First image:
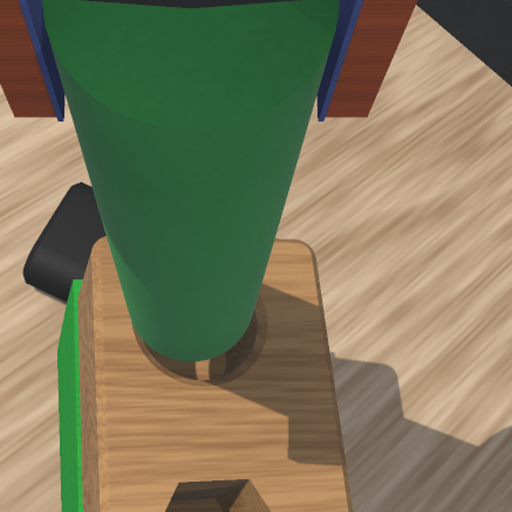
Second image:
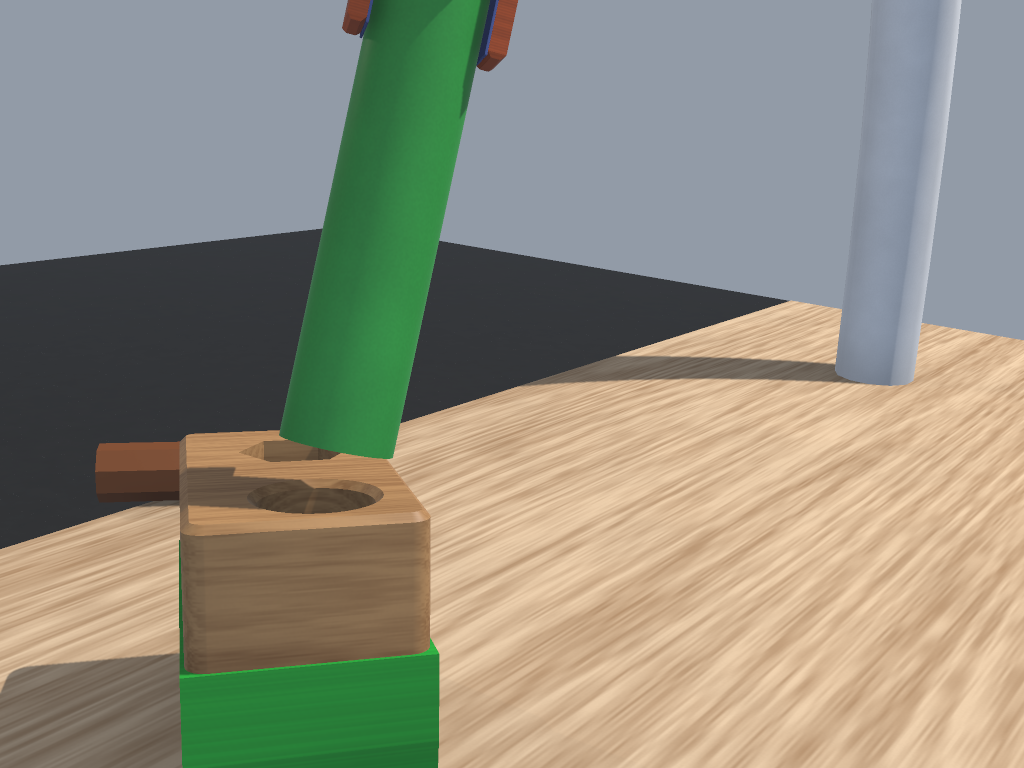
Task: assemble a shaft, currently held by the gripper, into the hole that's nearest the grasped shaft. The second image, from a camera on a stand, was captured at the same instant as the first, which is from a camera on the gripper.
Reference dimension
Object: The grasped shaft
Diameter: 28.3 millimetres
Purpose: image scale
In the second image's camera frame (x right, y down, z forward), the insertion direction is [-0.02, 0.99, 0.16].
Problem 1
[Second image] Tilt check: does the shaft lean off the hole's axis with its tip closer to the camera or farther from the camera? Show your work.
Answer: If it were straight, the shaft would be seen about 78° from end-on
It's seen about 85° from end-on
Its back end leans 85 - 78 = 7° farther from the camera, so its tip points closer to the camera
Answer: closer
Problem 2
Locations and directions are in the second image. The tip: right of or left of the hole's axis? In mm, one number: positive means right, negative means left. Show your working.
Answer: Tip at (336, 446), hole at (316, 495)
Gap along the axis ≈ 12.2 mm
Pushed straight in, it lands at (336, 494)
Its miss has a component of 20.8 px right
Scale that way ≈ 4.1 px/mm
Offset = 20.8 / 4.1 = 5.1 mm
Answer: 5.1
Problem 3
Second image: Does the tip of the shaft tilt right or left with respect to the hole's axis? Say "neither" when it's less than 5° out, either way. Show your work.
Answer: Tip at (336, 446)
50 mm back along its center line: (378, 246)
If it were straight, that would be at (334, 241)
The difference has a component of 44.6 px right
At about 4.16 px/mm, that's 44.6 / 4.16 = 10.7 mm
Its back end leans asin(10.7 / 50) = 12° that way, so its tip points left
Answer: left
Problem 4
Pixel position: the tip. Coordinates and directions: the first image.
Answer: (191, 299)
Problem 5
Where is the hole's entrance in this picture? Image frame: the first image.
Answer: (200, 317)
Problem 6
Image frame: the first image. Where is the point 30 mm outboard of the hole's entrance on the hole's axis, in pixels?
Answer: (233, 270)
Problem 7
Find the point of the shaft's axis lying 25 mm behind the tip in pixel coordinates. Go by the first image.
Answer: (191, 267)
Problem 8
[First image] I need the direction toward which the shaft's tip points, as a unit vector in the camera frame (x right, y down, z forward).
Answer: [0.00, 0.31, 0.95]
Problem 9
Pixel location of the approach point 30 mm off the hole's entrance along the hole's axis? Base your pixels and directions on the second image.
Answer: (314, 375)
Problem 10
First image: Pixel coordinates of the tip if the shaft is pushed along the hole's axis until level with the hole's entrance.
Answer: (179, 316)
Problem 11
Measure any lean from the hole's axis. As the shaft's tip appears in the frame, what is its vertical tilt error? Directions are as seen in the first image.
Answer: Tip tilted up
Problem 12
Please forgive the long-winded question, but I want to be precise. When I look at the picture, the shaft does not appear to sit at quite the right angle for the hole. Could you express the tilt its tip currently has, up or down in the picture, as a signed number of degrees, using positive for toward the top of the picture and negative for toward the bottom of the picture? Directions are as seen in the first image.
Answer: +6°
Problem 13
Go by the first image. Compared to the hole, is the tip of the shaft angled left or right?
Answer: Right.
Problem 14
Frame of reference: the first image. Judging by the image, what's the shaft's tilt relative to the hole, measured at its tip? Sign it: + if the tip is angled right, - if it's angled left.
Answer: 13°
